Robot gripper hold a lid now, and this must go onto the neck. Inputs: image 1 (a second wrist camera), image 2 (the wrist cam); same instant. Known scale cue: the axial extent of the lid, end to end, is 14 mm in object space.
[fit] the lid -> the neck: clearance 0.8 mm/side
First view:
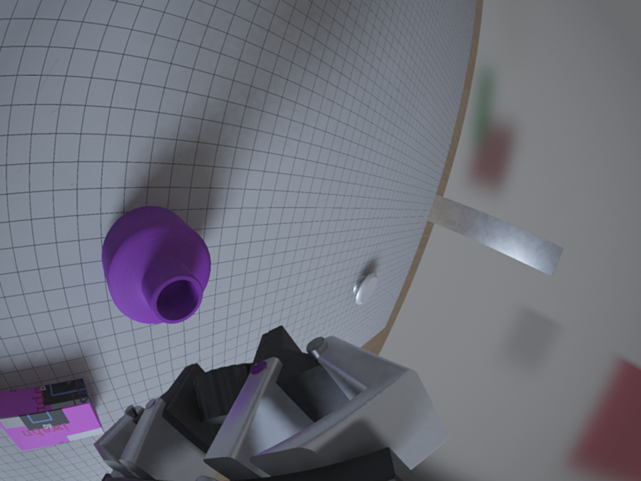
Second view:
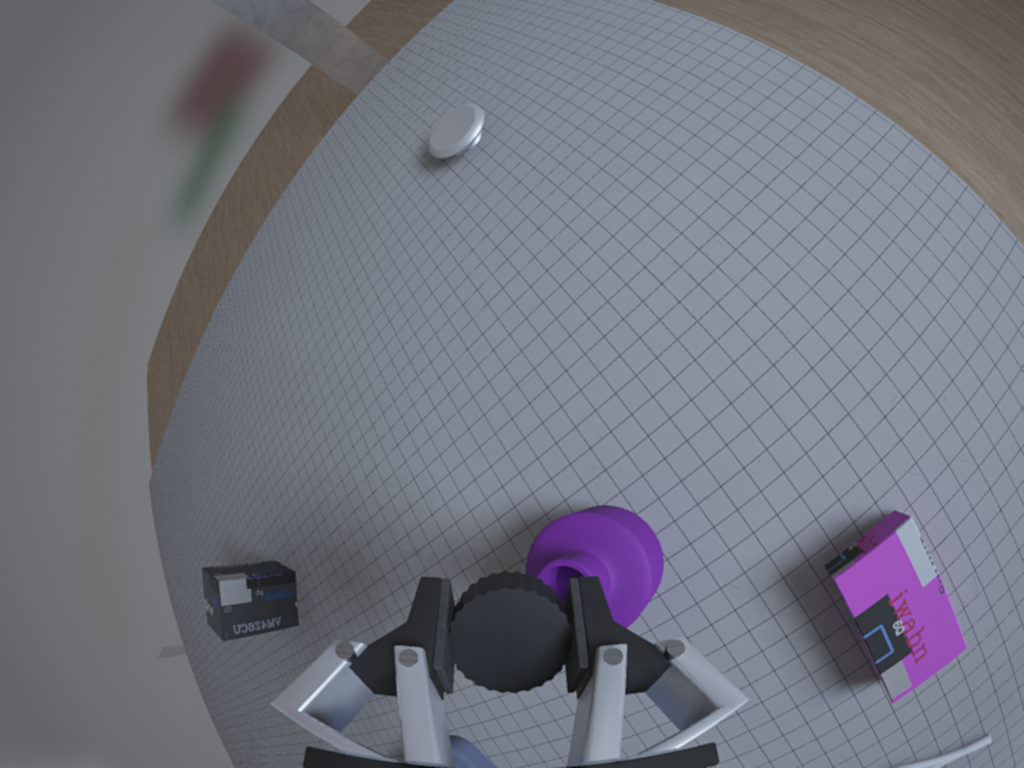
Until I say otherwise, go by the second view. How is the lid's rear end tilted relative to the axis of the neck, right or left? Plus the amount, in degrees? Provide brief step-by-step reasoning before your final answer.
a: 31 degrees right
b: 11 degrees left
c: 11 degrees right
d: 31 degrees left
Leading end at (509, 621)
10 mm back along its center line: (510, 637)
If it were straight, that would be at (489, 633)
The difference has a component of 18.0 px right
At about 3.43 px/mm, that's 18.0 / 3.43 = 5.2 mm
Its rear end leans asin(5.2 / 10) = 31° that way, so its leading end points left
Final answer: a
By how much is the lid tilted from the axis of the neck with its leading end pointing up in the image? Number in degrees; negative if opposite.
2
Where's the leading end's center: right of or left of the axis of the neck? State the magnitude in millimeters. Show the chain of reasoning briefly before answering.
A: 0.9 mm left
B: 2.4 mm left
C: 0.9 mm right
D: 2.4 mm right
Leading end at (509, 621), neck at (564, 592)
Gap along the axis ≈ 43.2 mm
Pushed straight on, it lands at (571, 582)
Its miss has a component of 6.0 px right
Scale that way ≈ 2.55 px/mm
Offset = 6.0 / 2.55 = 2.4 mm
Final answer: D
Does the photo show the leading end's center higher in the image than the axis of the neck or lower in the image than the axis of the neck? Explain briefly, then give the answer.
Leading end at (509, 621), neck at (564, 592)
Gap along the axis ≈ 43.2 mm
Pushed straight on, it lands at (571, 582)
Its miss has a component of 10.3 px up in the image
Scale that way ≈ 2.53 px/mm
Offset = 10.3 / 2.53 = 4.1 mm
Final answer: Higher
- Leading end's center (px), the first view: (237, 376)
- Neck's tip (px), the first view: (178, 300)
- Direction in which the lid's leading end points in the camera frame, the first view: [-0.32, -0.73, 0.61]
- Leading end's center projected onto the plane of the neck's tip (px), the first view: (182, 308)
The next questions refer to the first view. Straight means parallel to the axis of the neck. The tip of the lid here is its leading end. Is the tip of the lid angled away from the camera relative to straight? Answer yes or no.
no
